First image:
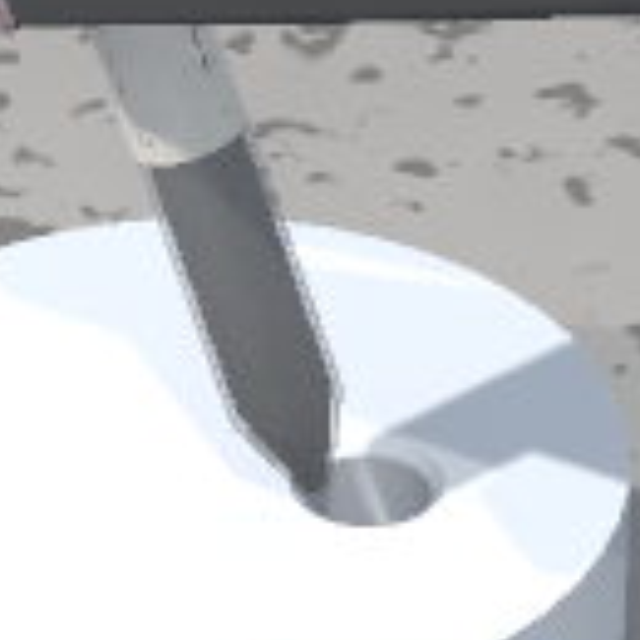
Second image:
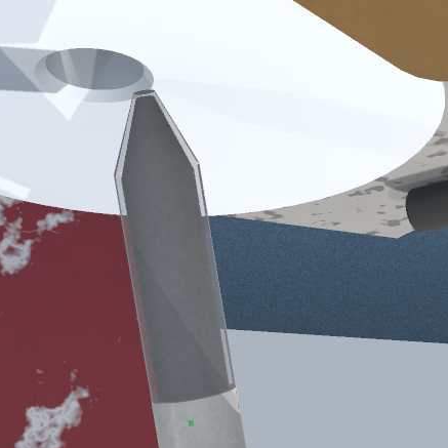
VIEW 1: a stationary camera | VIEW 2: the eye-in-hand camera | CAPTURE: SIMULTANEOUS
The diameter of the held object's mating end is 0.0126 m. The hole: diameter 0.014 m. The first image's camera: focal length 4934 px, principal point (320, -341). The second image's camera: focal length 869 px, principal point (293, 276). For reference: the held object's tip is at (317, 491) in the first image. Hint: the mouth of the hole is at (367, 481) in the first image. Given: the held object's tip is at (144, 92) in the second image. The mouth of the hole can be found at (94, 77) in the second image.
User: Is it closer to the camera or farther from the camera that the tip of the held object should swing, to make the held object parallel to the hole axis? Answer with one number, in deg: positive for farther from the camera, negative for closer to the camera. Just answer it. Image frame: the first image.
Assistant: 4
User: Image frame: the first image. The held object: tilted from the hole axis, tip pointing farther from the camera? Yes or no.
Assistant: No
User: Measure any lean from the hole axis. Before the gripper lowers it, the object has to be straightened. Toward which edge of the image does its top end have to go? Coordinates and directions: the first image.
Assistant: Right
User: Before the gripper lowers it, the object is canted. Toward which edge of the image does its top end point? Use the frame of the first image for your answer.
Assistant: Left
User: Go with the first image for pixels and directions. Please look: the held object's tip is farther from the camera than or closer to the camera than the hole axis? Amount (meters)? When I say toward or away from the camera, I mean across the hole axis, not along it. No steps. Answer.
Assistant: Closer, 0.0046 m
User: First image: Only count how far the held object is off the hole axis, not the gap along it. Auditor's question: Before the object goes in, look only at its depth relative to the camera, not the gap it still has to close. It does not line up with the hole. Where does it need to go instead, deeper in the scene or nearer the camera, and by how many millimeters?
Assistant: Deeper in the scene, 4.6 mm
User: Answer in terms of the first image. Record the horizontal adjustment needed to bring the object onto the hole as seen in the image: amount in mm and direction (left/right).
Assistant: 5.4 mm right
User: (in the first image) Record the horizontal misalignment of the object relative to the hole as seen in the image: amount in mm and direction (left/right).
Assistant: 5.4 mm left
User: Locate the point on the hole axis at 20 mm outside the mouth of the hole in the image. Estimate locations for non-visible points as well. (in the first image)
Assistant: (369, 326)
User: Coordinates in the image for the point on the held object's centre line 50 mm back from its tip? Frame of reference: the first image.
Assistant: (174, 90)
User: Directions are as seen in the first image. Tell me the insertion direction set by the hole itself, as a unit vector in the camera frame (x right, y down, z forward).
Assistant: [-0.01, 0.90, 0.43]
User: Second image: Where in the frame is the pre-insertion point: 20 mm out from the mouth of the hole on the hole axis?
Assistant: (90, 207)
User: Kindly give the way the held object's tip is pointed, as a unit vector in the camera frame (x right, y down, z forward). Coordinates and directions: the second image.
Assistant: [-0.16, -0.99, -0.04]
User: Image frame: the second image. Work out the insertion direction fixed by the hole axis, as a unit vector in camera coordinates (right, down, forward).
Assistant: [-0.03, -0.97, 0.25]
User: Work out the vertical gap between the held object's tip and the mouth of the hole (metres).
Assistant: 0.0019 m
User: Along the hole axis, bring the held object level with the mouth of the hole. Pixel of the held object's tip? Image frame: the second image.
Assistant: (144, 80)
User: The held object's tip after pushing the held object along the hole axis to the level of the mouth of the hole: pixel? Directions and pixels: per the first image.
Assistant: (317, 505)
